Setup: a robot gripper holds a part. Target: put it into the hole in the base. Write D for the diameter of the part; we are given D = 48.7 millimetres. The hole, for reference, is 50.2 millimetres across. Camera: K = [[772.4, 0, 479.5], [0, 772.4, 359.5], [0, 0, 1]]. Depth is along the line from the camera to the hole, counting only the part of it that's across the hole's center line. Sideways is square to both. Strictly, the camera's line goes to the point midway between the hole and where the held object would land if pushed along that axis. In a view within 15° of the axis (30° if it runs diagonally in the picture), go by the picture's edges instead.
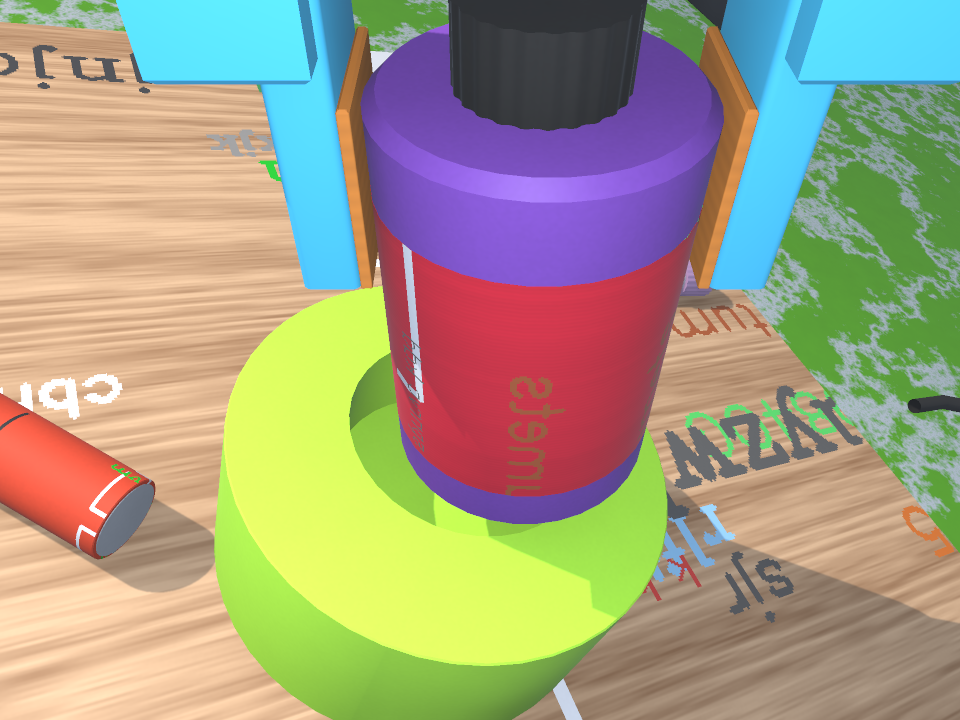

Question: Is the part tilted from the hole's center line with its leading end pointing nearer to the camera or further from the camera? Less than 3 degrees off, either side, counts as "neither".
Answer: Further
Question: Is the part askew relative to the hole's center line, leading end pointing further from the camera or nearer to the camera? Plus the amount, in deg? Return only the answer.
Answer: 7 degrees further
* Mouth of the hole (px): [469, 429]
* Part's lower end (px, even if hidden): [520, 424]
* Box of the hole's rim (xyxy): [349, 341, 581, 536]
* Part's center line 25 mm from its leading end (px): [525, 338]
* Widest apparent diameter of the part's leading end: 220 px
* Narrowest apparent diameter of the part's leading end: 173 px
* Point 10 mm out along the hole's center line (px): [483, 399]
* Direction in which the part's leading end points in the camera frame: [0.00, 0.68, 0.73]
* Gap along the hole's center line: 7 mm
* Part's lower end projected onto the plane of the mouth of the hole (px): [510, 443]
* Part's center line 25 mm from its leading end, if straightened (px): [564, 341]
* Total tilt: 17 degrees
